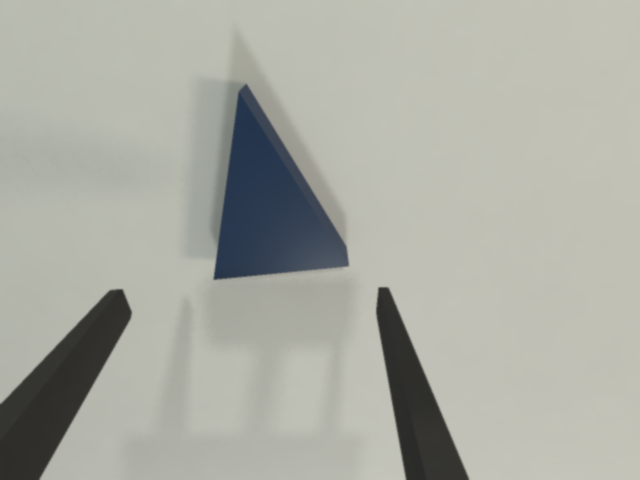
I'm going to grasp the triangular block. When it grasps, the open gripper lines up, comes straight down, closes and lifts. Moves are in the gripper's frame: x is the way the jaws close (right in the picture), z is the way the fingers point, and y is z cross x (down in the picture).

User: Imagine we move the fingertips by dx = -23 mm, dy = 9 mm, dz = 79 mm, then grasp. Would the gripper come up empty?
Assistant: Yes

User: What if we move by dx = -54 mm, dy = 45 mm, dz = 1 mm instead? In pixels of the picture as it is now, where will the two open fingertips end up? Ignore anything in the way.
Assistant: [27, 383] and [232, 381]

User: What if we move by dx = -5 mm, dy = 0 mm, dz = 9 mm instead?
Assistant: [124, 283] and [358, 281]
